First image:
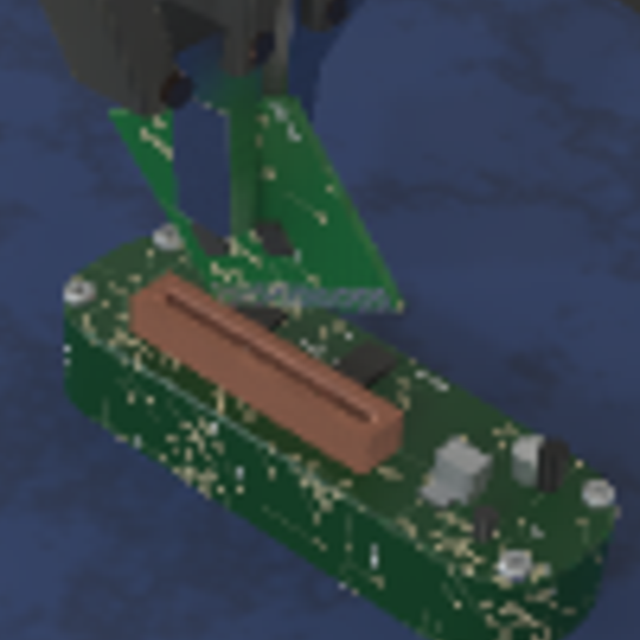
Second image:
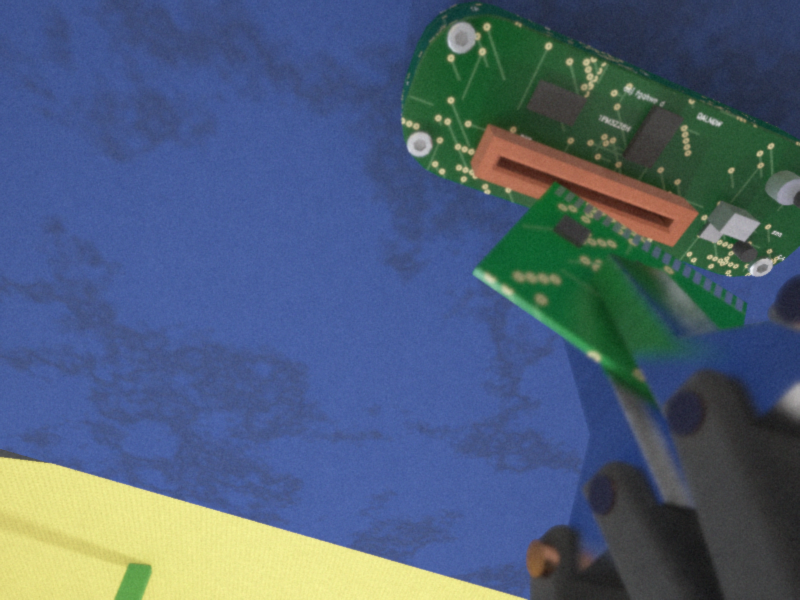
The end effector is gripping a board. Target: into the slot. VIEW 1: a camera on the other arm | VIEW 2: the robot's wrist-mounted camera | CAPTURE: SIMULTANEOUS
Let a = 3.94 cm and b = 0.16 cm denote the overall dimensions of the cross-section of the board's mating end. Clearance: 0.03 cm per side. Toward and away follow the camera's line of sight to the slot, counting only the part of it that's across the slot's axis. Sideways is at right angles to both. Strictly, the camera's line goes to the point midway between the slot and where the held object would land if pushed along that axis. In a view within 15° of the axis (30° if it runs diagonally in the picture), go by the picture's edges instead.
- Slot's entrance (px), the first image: [264, 352]
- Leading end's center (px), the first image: [307, 304]
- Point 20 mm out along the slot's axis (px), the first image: [273, 244]
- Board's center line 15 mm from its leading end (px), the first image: [260, 219]
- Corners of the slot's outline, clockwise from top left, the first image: [161, 295], [170, 289], [373, 412], [364, 419]
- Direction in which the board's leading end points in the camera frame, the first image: [0.45, 0.73, 0.51]
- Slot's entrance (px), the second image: [589, 195]
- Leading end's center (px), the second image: [644, 242]
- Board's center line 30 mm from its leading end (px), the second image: [599, 334]
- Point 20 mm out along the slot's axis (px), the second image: [623, 246]
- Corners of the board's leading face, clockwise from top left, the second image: [555, 181], [747, 302], [740, 308], [551, 188]
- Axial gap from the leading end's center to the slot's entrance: 13.5 mm
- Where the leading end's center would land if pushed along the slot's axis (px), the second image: [619, 208]
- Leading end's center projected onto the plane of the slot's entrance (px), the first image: [301, 377]
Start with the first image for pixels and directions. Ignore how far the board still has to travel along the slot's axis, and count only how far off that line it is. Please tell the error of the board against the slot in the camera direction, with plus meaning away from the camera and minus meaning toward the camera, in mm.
-5.0 mm
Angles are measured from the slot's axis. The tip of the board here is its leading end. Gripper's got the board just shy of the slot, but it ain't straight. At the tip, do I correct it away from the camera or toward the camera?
Away
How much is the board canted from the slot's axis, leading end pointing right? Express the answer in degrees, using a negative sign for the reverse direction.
31
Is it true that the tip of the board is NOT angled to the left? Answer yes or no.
yes
